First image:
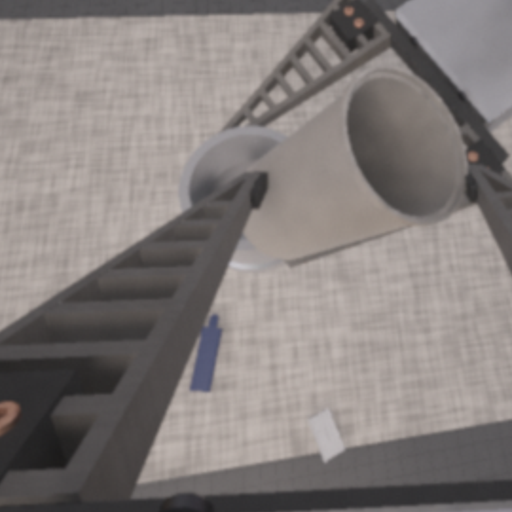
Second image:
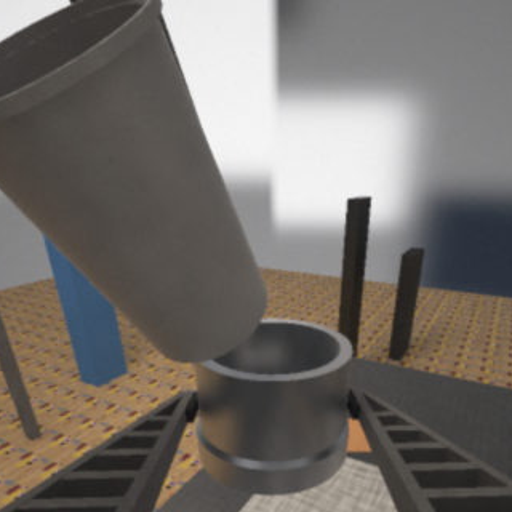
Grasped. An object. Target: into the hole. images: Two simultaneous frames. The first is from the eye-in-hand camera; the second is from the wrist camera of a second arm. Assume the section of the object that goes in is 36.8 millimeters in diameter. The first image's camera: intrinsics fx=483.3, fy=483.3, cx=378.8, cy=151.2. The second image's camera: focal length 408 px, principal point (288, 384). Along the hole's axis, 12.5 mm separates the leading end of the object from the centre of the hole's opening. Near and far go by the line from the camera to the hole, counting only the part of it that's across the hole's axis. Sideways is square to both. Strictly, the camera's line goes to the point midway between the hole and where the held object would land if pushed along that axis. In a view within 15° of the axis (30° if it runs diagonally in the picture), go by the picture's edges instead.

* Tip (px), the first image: (284, 206)
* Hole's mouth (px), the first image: (247, 184)
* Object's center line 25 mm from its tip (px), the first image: (324, 186)
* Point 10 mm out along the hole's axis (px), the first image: (244, 175)
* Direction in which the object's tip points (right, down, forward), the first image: [-0.64, 0.34, 0.69]
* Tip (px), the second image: (208, 311)
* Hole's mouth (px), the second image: (273, 344)
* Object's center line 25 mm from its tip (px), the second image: (163, 242)
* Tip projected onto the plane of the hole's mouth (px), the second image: (211, 350)
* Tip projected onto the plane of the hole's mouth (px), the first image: (286, 216)

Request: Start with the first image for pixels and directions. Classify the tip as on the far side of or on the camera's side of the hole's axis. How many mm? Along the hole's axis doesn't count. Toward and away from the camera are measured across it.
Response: 17 mm to the camera's side

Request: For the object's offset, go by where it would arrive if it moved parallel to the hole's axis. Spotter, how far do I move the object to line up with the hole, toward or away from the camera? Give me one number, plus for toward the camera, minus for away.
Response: -17 mm

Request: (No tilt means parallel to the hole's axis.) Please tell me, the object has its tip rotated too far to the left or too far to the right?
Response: Too far to the left.

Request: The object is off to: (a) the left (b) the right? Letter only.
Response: b

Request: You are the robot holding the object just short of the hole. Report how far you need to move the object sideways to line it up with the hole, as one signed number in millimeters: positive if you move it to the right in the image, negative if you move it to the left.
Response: -10 mm

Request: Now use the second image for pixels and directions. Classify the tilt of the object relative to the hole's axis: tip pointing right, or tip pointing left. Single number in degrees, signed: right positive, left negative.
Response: 20.0
